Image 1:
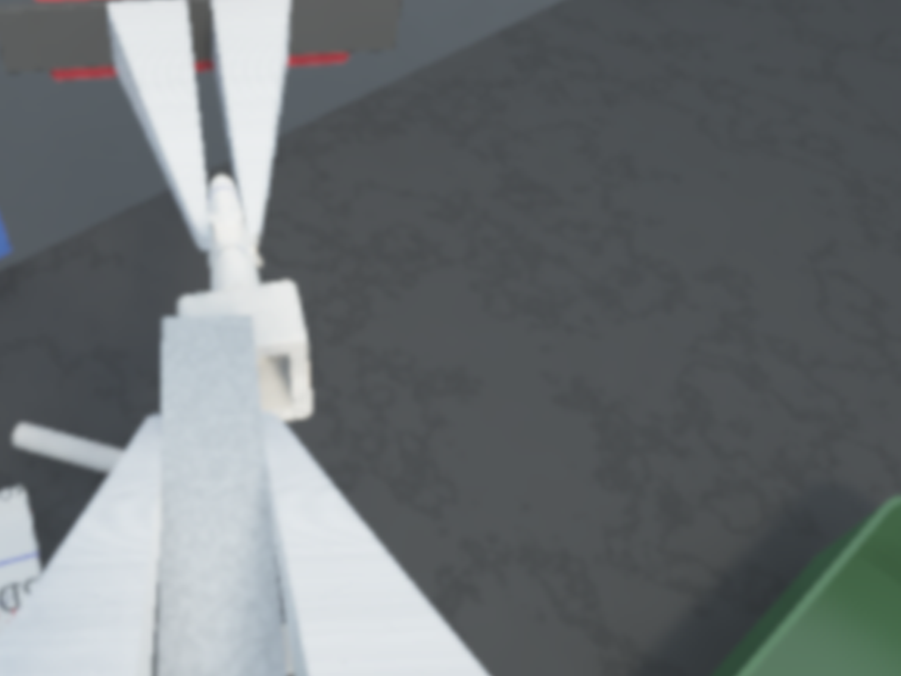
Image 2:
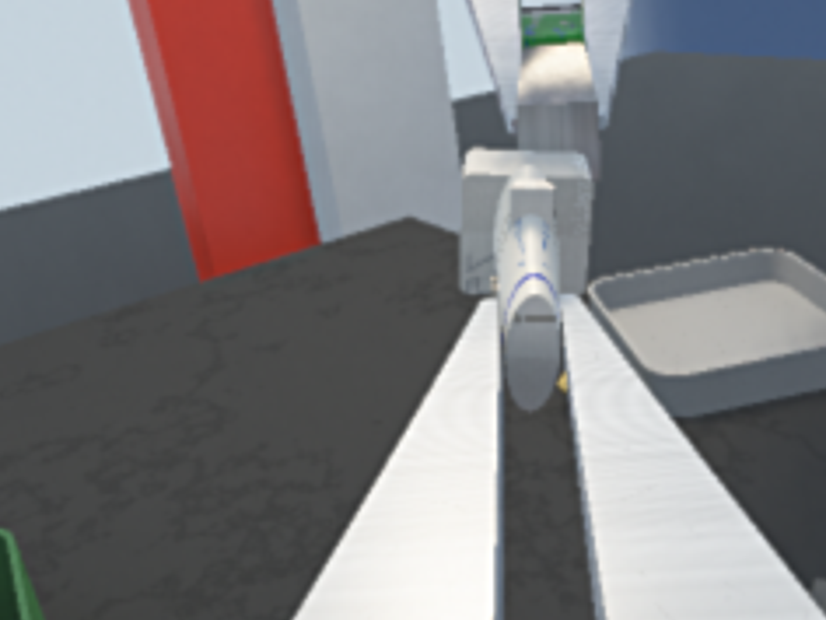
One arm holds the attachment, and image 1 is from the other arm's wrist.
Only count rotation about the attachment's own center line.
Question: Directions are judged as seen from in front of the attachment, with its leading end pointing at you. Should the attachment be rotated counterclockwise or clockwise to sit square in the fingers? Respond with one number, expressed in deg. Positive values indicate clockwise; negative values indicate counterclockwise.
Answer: +6
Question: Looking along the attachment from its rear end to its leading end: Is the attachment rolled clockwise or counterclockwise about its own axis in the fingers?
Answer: clockwise
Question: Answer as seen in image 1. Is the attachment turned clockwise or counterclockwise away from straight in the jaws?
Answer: counterclockwise
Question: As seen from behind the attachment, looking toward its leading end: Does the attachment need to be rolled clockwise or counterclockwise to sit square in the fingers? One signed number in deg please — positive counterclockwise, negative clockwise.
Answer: +6
